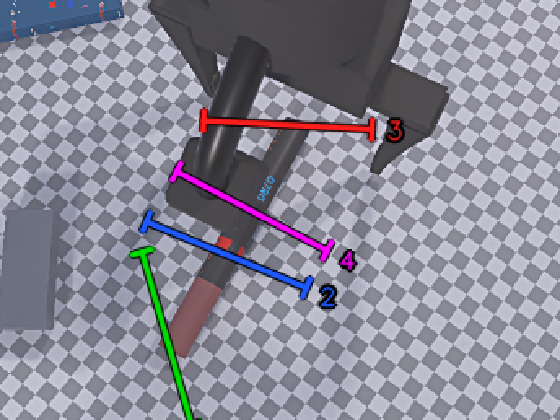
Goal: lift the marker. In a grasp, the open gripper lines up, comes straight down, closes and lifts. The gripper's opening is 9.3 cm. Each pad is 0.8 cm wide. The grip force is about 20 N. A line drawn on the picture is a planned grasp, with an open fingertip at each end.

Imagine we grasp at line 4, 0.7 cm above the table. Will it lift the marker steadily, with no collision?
Yes
